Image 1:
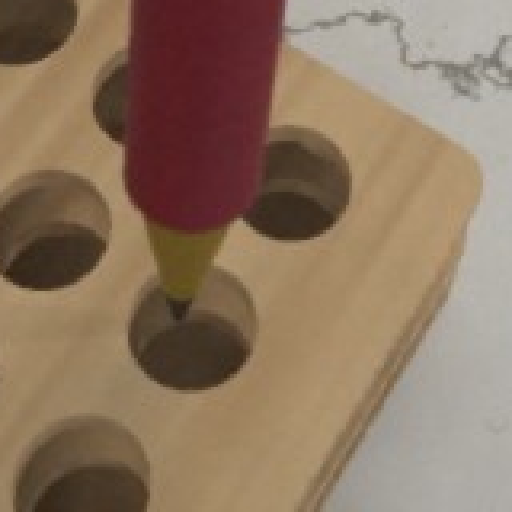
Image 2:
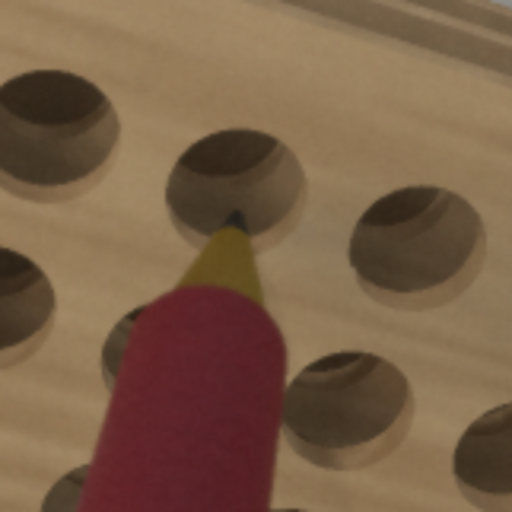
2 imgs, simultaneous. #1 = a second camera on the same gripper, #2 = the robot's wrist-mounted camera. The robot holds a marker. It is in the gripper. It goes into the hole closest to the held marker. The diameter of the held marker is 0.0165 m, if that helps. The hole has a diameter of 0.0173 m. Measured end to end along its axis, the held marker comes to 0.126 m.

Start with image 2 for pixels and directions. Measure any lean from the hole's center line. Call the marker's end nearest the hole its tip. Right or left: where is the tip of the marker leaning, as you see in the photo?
right
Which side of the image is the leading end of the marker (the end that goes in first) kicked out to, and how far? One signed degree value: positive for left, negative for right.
-10°
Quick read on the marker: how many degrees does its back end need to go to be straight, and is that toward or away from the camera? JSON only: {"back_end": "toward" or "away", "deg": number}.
{"back_end": "away", "deg": 3}
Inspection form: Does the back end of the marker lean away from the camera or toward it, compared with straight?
The back end leans 3° toward the camera.
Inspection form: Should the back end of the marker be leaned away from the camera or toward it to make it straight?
The back end should be leaned 3° away from the camera.
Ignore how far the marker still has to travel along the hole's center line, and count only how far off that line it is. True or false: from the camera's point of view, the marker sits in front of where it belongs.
False
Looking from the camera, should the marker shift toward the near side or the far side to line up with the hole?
Near side
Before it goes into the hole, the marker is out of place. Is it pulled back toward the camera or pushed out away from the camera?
Pushed out
